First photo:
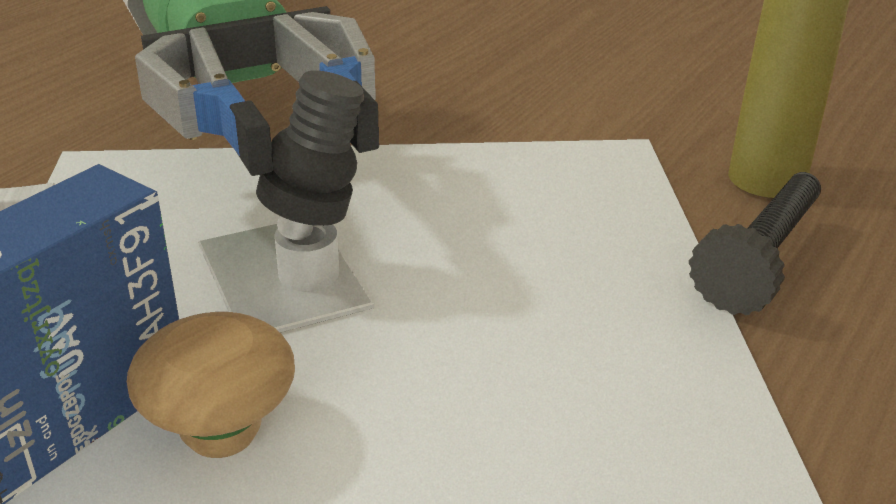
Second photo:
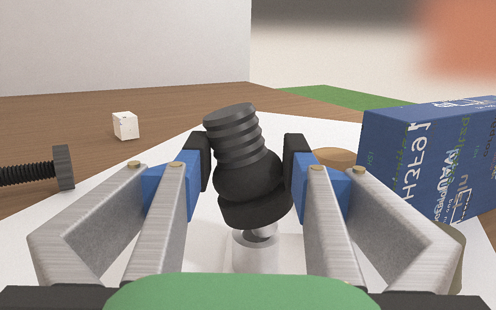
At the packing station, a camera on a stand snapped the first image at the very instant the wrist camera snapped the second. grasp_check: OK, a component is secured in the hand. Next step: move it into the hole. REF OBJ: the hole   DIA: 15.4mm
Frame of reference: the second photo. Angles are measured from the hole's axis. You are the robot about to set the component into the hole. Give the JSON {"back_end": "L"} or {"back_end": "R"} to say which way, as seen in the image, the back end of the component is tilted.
{"back_end": "L"}

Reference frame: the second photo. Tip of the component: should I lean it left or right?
Left.

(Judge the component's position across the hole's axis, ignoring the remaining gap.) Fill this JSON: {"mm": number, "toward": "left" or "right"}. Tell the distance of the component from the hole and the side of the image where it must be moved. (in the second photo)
{"mm": 5.4, "toward": "left"}
